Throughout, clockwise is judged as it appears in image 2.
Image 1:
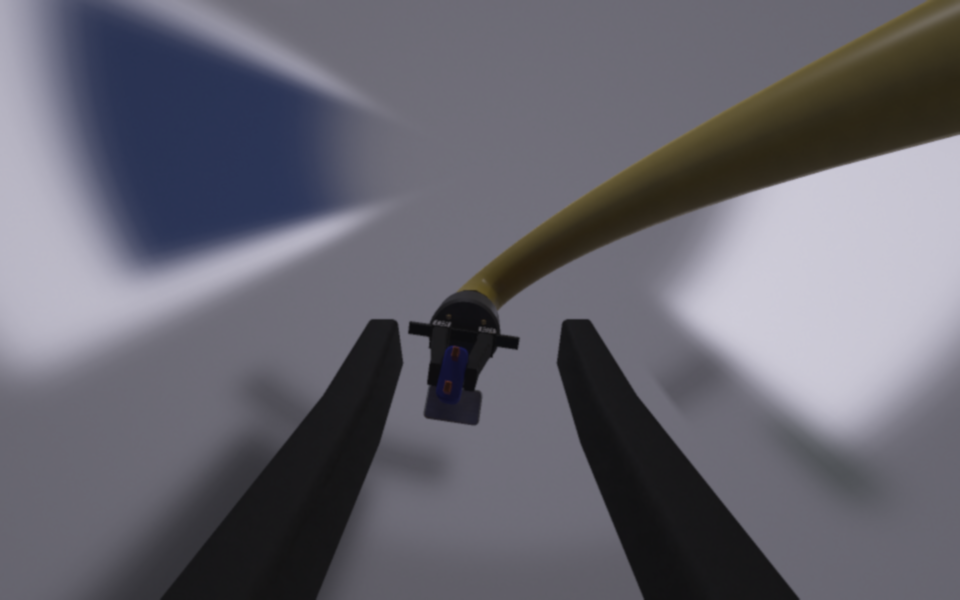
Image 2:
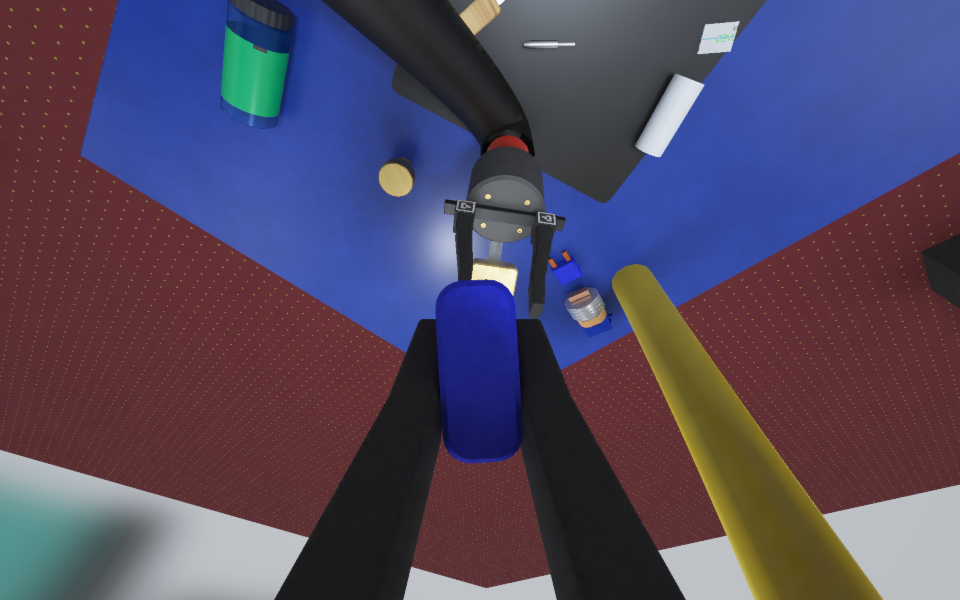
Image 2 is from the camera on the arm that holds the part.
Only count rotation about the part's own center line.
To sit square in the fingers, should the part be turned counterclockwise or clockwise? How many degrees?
3° clockwise
